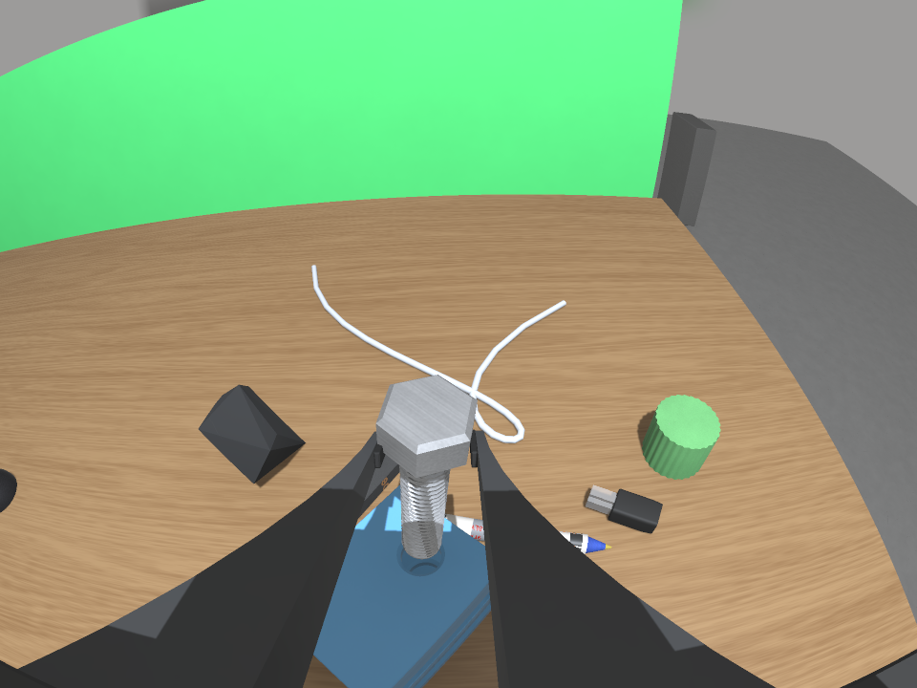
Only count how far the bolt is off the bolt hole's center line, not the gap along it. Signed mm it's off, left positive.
-1.2 mm
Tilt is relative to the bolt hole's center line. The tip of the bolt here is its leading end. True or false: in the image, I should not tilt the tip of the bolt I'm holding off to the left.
True
